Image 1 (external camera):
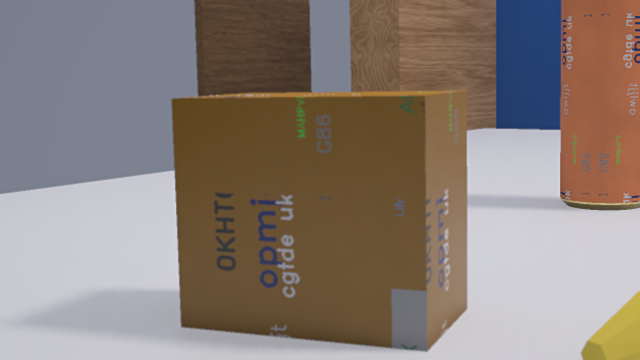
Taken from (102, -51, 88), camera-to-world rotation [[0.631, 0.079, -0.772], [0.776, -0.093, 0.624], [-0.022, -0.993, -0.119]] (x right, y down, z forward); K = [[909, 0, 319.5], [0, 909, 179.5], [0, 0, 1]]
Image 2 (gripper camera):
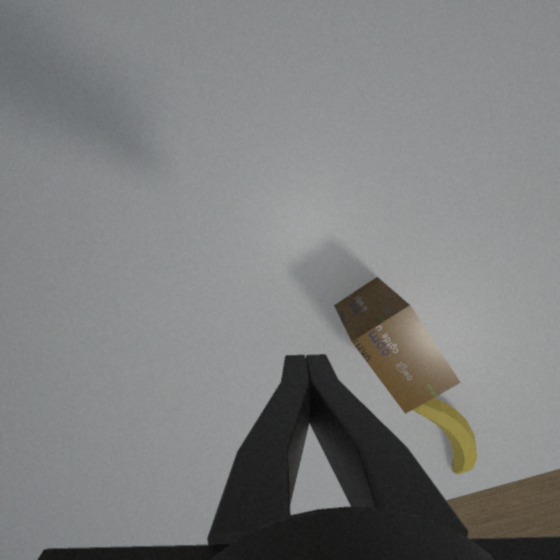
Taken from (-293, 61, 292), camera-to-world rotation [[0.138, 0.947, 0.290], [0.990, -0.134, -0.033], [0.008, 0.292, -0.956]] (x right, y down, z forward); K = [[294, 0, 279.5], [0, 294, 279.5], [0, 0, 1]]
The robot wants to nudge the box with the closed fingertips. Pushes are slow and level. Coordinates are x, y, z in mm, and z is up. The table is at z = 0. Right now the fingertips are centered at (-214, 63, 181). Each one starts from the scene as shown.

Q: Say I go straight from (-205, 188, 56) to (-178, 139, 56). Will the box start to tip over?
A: No

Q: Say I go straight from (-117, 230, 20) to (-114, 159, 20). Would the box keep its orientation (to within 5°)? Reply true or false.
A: false

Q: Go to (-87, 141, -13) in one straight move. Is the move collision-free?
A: No

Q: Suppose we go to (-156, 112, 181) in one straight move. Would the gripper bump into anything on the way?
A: No.

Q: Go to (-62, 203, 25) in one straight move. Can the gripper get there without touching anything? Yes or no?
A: No
